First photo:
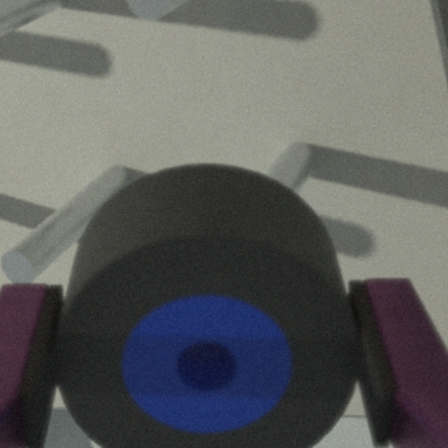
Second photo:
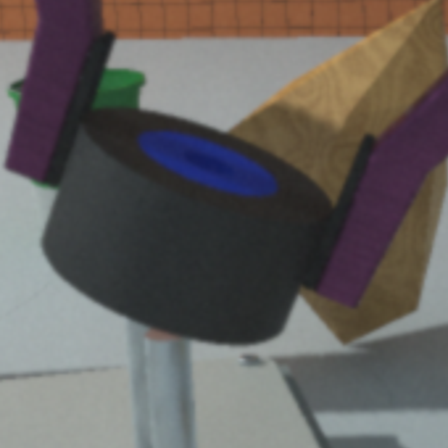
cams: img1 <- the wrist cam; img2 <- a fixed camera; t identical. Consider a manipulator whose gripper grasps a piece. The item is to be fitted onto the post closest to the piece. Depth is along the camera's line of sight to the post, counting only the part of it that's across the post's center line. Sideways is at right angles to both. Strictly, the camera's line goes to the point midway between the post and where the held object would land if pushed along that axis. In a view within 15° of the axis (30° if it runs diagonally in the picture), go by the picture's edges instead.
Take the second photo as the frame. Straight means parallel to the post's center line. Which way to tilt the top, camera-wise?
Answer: Away from the camera.
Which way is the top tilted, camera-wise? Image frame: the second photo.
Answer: Toward the camera.
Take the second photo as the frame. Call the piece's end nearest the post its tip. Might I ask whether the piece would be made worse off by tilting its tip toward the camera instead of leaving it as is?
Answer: No
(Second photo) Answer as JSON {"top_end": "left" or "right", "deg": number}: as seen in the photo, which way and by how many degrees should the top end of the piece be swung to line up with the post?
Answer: {"top_end": "left", "deg": 23}
